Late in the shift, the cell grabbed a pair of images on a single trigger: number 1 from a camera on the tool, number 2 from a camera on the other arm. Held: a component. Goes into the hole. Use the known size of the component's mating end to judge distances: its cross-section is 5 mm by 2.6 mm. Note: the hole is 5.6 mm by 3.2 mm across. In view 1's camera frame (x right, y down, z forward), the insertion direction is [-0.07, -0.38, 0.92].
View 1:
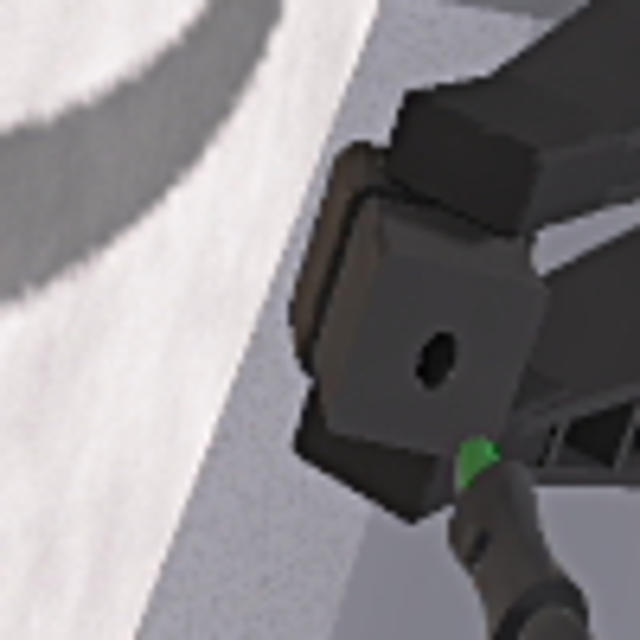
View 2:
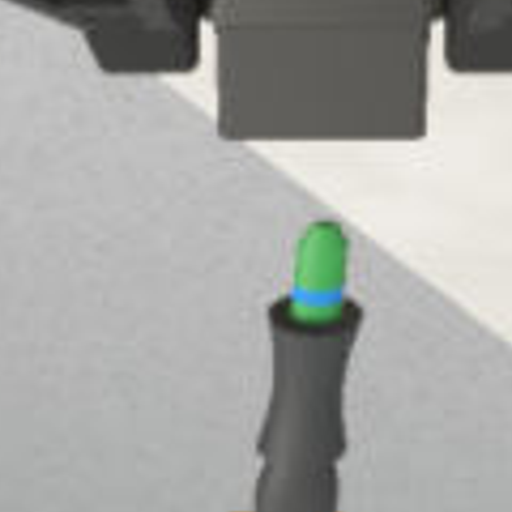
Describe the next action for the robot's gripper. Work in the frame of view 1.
Tilt the component's tail end 5° away from the camera, pivoting on its tip. Roll it 6° counterclockwise, as seen from its tail end. Then guide it straight in.
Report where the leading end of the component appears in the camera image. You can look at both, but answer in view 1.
[467, 451]
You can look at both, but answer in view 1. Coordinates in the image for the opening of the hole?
[436, 360]
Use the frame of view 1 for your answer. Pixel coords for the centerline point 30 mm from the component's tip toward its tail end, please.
[534, 627]
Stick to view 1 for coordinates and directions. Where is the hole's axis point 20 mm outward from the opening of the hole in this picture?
[473, 471]
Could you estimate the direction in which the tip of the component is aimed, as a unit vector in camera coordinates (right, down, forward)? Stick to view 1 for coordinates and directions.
[-0.07, -0.30, 0.95]
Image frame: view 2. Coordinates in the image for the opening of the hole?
[322, 86]
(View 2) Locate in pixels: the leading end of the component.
[325, 223]
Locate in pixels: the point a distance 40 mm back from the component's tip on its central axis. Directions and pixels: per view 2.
[296, 499]
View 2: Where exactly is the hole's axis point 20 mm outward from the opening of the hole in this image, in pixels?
[322, 252]
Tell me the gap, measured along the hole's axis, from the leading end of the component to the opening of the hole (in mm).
16 mm
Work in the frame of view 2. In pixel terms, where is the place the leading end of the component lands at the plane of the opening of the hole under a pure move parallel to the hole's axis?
[325, 88]
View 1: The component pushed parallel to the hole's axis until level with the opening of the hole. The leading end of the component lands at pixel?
[438, 364]
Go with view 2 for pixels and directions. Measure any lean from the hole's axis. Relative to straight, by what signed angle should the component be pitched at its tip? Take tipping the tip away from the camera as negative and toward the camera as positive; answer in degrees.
-2°
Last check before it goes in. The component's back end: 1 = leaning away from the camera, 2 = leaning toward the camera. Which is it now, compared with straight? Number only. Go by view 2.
1
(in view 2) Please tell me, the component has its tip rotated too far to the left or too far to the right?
Too far to the right.
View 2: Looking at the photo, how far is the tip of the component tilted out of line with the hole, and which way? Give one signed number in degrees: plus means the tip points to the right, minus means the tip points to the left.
4°
